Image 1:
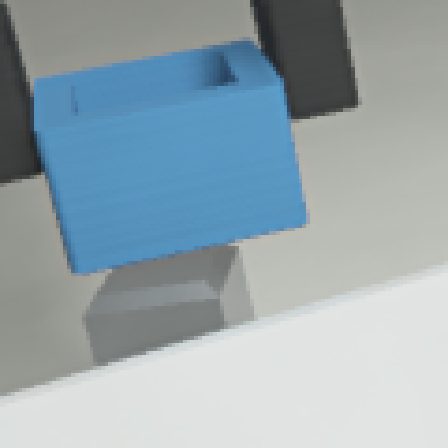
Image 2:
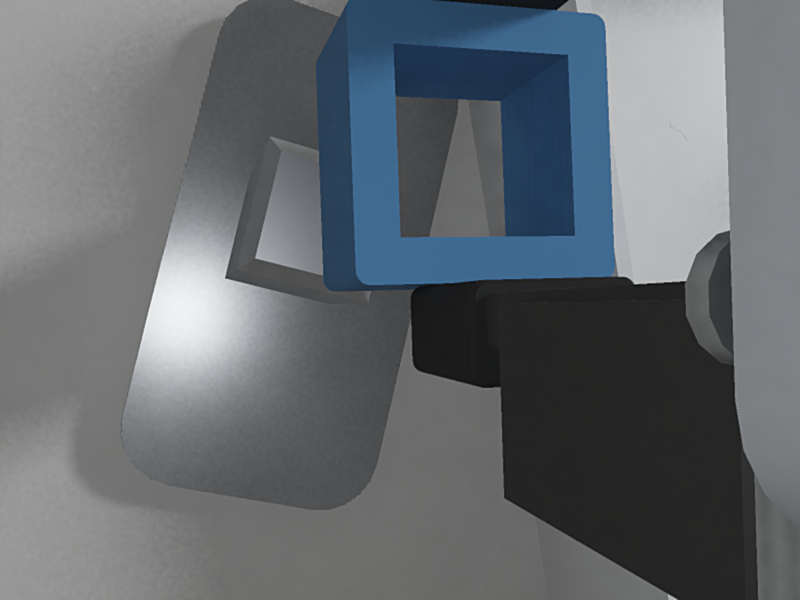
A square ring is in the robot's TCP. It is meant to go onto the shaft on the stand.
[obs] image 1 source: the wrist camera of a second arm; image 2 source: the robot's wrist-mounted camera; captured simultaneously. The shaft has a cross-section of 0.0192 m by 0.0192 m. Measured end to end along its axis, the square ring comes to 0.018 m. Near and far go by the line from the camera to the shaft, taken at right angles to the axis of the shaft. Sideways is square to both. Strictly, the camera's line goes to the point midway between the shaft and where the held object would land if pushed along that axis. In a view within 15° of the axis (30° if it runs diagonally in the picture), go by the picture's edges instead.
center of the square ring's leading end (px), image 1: (182, 216)
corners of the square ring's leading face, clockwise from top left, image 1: (66, 207), (276, 164), (311, 225), (71, 278)
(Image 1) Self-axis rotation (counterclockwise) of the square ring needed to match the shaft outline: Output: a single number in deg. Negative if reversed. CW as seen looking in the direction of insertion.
-15
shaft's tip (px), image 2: (322, 219)
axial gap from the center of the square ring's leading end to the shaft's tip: 10.8 mm
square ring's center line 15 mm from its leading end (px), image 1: (157, 107)
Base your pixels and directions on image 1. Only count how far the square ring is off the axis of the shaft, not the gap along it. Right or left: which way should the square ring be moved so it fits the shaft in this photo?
left
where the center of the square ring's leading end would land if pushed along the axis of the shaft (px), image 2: (408, 187)
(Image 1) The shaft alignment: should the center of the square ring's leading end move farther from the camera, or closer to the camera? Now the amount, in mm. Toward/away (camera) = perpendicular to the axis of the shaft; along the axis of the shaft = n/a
farther, 12.7 mm
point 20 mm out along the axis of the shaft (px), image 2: (353, 198)
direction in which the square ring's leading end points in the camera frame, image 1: [0.13, 0.91, 0.40]
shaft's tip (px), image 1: (160, 267)
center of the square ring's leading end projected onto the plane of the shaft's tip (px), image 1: (200, 290)
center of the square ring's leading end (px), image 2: (432, 174)
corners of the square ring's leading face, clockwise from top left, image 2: (314, 54), (531, 67), (540, 286), (323, 292)
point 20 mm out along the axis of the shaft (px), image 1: (126, 134)
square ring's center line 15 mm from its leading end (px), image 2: (475, 149)
